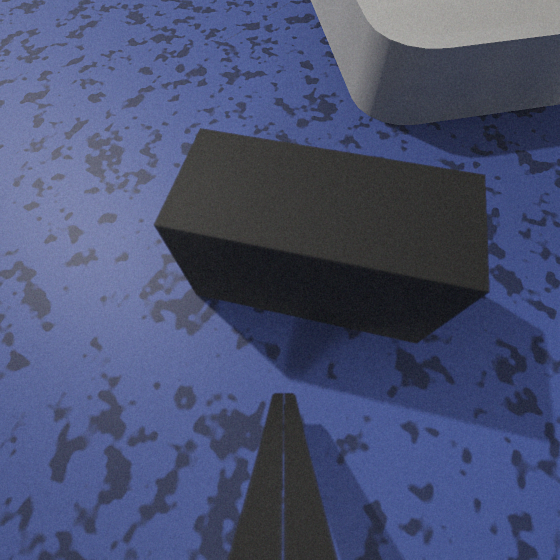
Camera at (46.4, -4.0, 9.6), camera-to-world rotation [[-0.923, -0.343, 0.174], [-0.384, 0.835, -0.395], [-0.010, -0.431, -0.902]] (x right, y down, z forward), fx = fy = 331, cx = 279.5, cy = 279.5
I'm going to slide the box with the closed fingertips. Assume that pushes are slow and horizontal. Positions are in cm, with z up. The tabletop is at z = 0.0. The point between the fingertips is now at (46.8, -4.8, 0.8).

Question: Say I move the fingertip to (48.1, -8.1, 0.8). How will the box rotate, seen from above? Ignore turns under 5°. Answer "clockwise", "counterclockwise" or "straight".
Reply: clockwise
